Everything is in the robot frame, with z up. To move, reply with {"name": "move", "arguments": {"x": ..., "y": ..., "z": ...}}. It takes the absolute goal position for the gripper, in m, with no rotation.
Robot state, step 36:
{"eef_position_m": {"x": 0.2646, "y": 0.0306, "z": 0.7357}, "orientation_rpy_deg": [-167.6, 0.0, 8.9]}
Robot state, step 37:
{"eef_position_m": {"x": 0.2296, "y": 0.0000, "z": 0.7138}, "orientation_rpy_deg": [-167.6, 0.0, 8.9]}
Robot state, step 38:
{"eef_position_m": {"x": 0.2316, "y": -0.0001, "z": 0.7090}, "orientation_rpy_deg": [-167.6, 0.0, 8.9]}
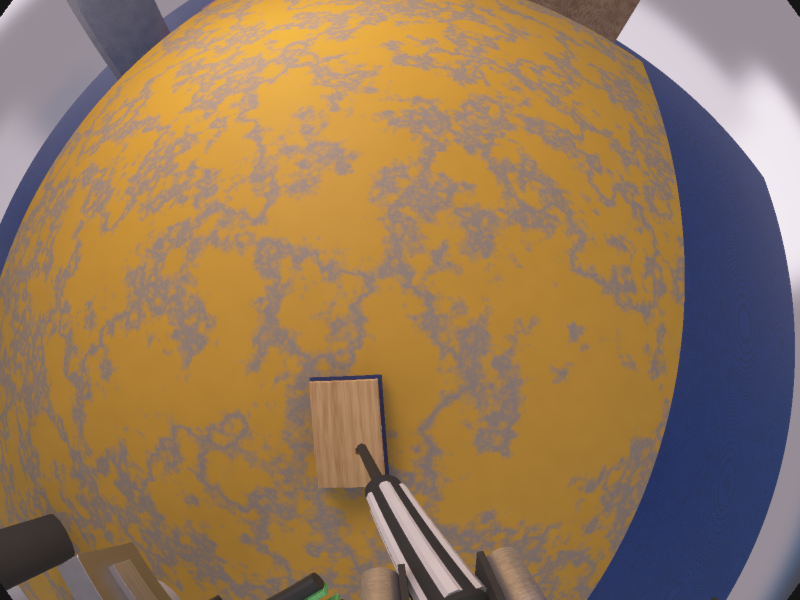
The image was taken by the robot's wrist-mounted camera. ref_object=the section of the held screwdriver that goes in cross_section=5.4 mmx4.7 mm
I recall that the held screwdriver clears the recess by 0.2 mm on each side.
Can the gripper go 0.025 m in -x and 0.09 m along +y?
{"name": "move", "arguments": {"x": 0.2066, "y": 0.0899, "z": 0.7090}}
